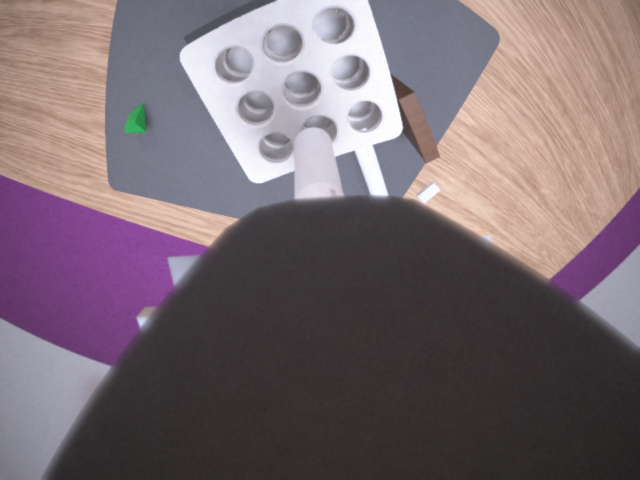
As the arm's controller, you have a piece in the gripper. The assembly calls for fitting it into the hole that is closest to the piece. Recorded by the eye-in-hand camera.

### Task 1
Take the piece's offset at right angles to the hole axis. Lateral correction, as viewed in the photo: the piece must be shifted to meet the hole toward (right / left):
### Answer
Right

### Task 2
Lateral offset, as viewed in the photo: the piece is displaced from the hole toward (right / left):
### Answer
Left

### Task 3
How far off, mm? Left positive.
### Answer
5.7 mm

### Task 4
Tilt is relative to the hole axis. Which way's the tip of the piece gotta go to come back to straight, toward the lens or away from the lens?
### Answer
Away
